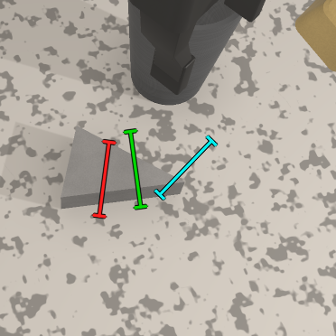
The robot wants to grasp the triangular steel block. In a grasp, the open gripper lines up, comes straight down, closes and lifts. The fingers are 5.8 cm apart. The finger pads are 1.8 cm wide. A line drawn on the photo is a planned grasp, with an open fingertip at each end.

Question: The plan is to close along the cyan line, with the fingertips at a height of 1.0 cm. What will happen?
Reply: A finger hits the triangular steel block on the way in.
